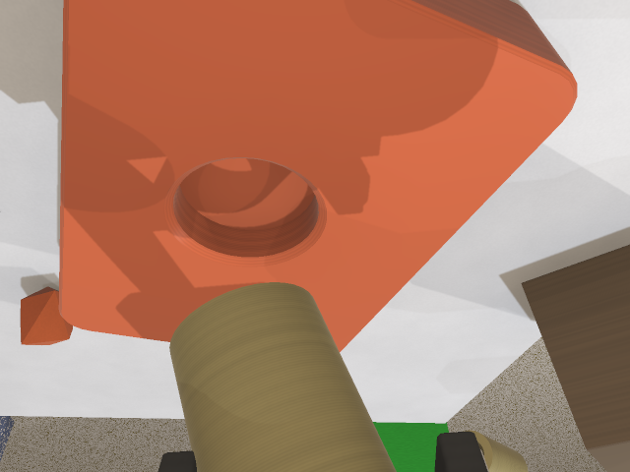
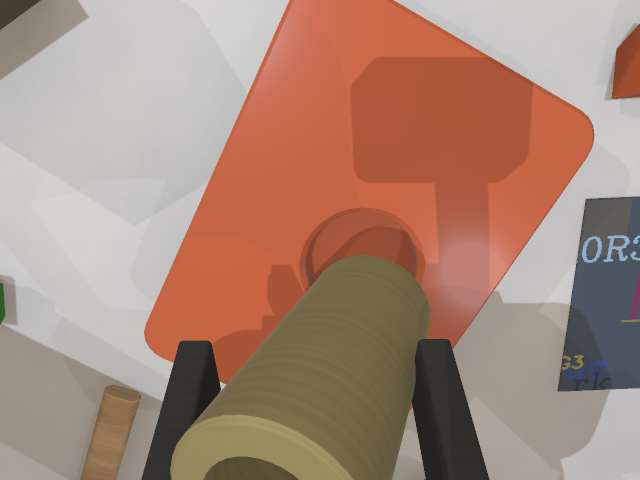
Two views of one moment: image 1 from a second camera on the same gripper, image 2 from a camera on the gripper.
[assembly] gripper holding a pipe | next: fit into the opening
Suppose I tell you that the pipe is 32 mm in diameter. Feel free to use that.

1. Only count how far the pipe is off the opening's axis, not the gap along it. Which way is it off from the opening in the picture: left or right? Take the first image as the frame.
Right
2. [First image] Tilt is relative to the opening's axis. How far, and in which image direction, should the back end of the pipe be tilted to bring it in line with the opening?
19.0° to the left
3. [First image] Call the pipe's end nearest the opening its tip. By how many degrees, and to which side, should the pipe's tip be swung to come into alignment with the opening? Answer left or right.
19.0 degrees, right
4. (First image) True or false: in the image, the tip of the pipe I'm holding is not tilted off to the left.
False
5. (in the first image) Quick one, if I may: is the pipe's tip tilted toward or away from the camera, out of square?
Away
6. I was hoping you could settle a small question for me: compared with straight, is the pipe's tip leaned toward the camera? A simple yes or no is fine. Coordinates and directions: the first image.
No
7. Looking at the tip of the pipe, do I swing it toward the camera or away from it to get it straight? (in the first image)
Toward
